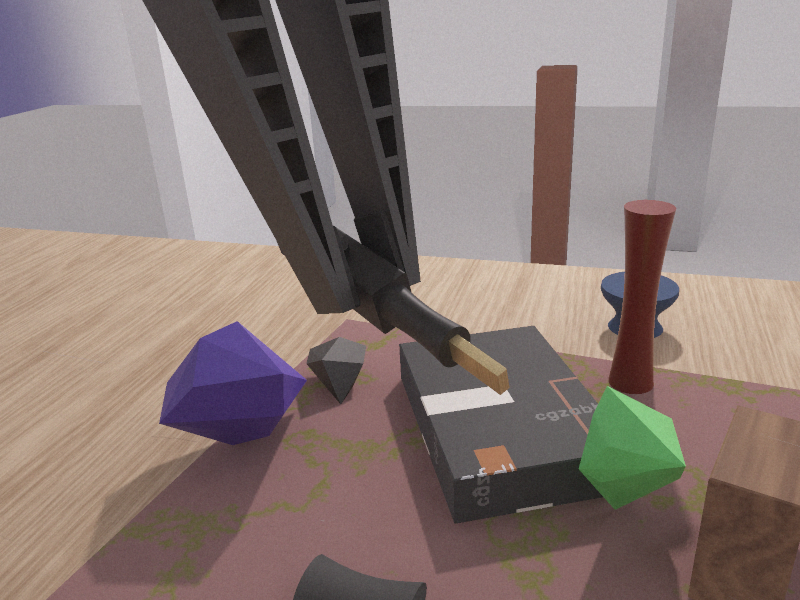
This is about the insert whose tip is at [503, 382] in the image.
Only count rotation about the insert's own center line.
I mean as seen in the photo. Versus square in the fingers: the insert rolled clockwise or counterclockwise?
Counterclockwise
